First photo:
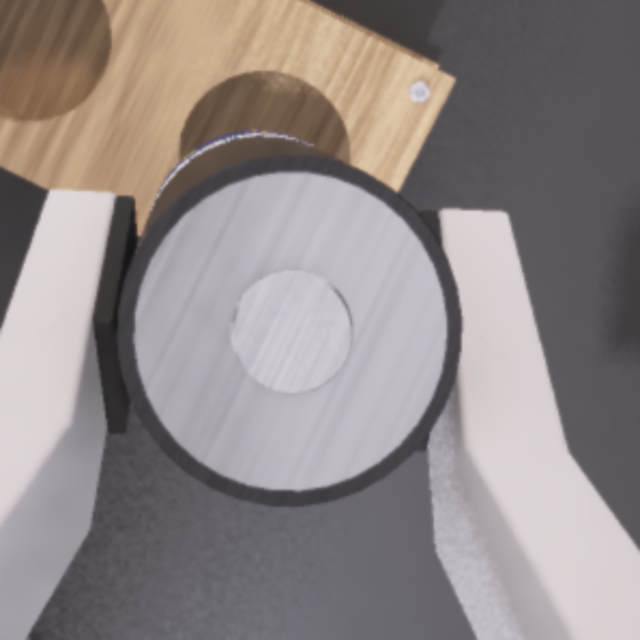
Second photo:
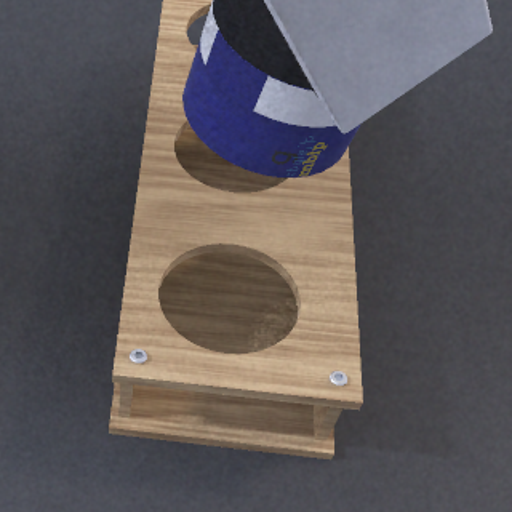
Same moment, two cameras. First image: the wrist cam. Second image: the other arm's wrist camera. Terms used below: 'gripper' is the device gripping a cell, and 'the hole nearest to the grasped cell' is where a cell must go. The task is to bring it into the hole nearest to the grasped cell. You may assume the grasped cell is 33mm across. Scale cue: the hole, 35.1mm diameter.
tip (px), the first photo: (255, 239)
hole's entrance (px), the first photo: (264, 156)
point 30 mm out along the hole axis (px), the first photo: (260, 190)
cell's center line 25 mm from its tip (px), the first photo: (266, 266)
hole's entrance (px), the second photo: (229, 296)
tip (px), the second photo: (265, 115)
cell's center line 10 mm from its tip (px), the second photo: (285, 72)
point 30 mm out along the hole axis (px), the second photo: (251, 207)
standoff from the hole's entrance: 54.6 mm
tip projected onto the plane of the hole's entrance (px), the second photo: (222, 297)
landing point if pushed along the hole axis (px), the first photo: (263, 165)
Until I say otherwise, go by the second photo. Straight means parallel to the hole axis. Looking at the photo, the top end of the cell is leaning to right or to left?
right
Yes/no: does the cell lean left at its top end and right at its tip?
no
